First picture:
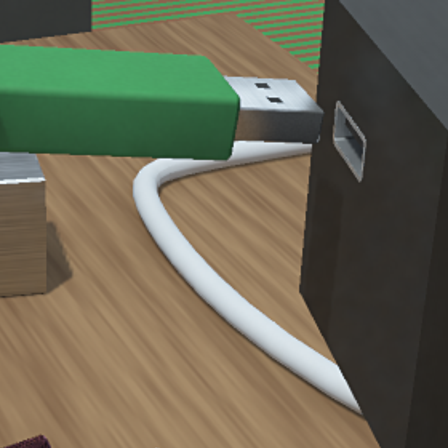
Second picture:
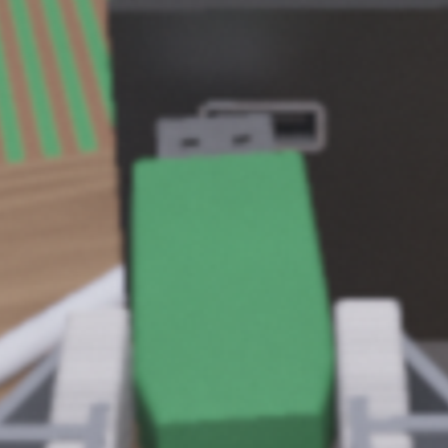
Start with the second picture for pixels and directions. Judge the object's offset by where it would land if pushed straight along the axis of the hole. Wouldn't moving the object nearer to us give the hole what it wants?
No
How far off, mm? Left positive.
5 mm
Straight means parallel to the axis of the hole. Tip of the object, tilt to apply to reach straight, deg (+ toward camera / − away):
7°
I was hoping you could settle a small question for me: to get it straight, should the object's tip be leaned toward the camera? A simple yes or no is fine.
Yes
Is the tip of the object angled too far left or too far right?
Too far left
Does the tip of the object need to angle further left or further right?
Further right
